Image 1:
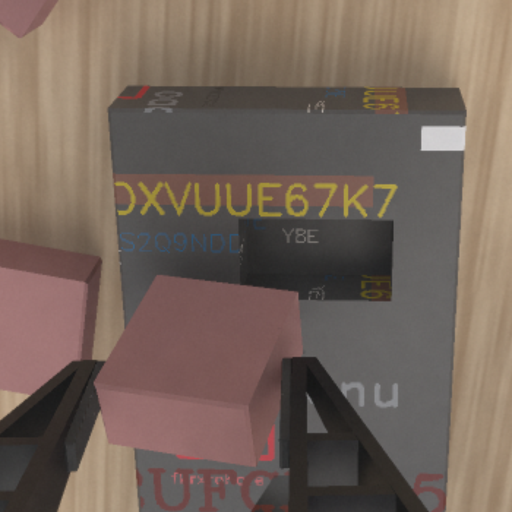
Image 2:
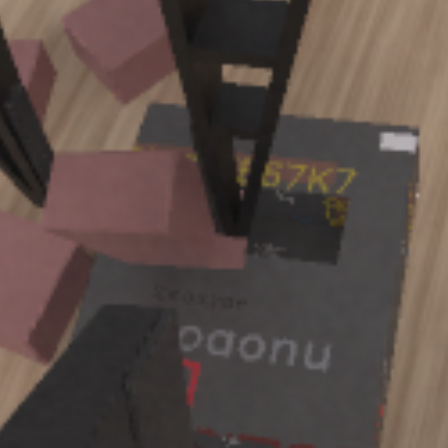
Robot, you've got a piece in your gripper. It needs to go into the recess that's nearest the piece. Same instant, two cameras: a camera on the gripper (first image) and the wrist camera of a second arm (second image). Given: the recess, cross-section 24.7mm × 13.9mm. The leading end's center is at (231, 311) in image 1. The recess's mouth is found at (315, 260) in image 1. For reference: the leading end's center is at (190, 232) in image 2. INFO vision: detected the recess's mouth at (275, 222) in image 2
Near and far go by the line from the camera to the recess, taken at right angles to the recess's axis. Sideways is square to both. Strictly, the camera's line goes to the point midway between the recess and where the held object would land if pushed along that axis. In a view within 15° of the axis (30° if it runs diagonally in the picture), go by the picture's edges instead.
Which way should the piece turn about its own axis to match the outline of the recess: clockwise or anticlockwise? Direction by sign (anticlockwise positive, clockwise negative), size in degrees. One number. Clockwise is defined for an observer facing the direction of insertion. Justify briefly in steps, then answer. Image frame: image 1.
Across its leading end, its midline runs from (166, 303) to (298, 320)
Matched to the recess, that would run from (166, 302) to (298, 320)
So it's rolled about 0°
Answer: 0

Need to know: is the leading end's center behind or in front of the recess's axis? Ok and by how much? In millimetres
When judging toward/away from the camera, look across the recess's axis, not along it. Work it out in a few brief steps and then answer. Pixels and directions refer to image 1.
Image 1: leading end at (231, 311), recess at (315, 260)
Image 2: leading end at (190, 232), recess at (275, 222)
Let g be the gap along the axis, d the offset away from image 1's camera, and s the offset to the right in image 1
s ≈ -11.6 mm
In image 1 it looks 9.8 mm out along the axis: 0.35 g + 0.93 d + 0.08 s = 9.8
In image 2 it looks 2.5 mm out along the axis: 0.52 g - 0.68 d - 0.52 s = 2.5
Solving: g = 5.6 mm, d = 9.4 mm
Answer: behind, 9.4 mm

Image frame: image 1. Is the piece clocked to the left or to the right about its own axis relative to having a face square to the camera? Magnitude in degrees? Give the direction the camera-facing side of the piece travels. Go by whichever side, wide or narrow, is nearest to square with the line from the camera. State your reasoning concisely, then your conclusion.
Across its leading end, its midline runs from (166, 303) to (298, 320)
Square to the camera, that would run from (169, 280) to (293, 342)
So it's rolled about 26° to the left
Answer: left, 26°

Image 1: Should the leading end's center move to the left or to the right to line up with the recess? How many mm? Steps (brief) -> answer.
Leading end at (231, 311), recess at (315, 260)
Gap along the axis ≈ 5.6 mm
Pushed straight in, it lands at (235, 298)
Its miss has a component of 71.1 px to the left
Scale that way ≈ 6.15 px/mm
Offset = 71.1 / 6.15 = 11.6 mm
Answer: right, 11.6 mm

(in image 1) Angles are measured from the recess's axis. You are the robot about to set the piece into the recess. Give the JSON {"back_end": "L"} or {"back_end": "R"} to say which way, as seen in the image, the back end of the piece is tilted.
{"back_end": "L"}

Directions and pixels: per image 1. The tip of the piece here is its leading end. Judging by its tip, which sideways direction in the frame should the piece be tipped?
Left

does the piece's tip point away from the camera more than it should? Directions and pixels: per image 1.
no

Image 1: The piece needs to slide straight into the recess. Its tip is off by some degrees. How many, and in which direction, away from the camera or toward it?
19 degrees, toward the camera.
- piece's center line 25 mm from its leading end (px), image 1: (178, 419)
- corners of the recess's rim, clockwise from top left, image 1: (238, 218), (393, 220), (391, 301), (240, 299)
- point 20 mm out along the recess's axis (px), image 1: (309, 308)
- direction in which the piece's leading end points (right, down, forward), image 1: [0.26, -0.65, 0.72]
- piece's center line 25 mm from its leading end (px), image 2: (110, 193)
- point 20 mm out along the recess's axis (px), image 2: (258, 160)
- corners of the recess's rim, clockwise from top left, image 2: (219, 183), (349, 197), (336, 264), (201, 248)
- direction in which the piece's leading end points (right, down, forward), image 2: [0.25, 0.32, 0.91]
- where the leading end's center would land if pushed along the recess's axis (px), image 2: (197, 247)
